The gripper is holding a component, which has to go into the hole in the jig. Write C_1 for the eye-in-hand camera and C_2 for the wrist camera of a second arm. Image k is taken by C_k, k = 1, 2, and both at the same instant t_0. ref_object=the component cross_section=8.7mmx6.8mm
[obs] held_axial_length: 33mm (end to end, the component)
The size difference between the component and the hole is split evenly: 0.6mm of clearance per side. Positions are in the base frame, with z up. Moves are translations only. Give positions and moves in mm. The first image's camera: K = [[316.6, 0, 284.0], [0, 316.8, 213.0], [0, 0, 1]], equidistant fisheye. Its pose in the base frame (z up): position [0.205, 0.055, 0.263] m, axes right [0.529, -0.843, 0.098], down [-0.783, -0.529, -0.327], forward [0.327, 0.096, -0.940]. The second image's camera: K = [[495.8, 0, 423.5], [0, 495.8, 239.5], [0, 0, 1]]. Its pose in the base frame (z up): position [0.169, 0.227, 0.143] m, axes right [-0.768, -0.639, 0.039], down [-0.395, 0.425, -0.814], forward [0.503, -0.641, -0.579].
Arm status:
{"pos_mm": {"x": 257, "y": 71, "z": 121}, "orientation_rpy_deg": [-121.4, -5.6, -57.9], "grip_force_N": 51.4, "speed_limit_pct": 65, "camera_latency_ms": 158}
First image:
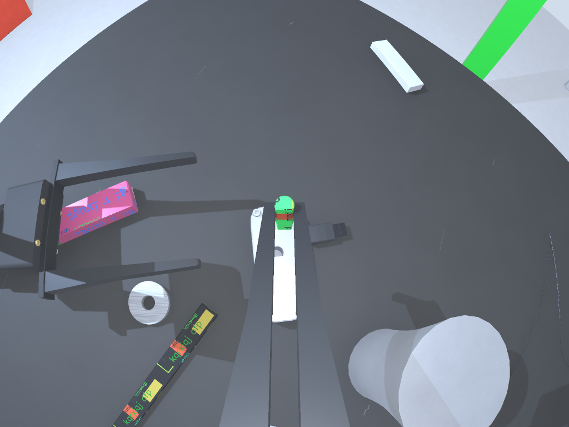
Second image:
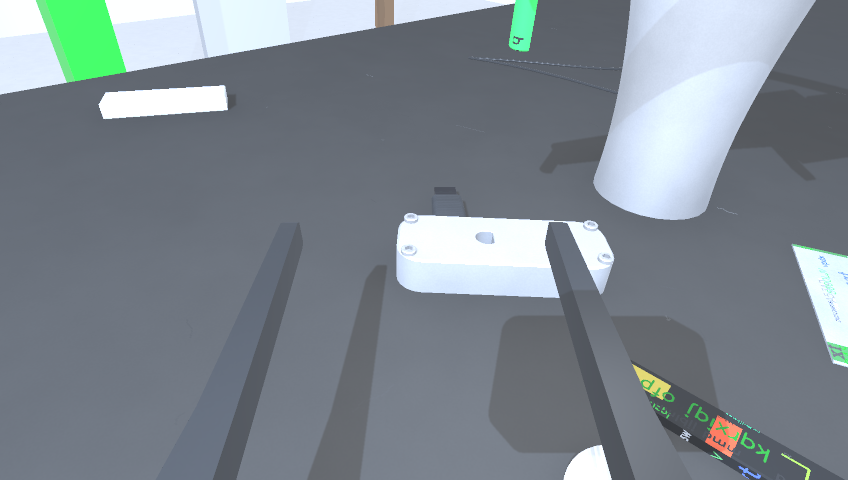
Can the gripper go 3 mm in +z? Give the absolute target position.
{"x": 257, "y": 71, "z": 124}
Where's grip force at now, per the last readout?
51.4 N
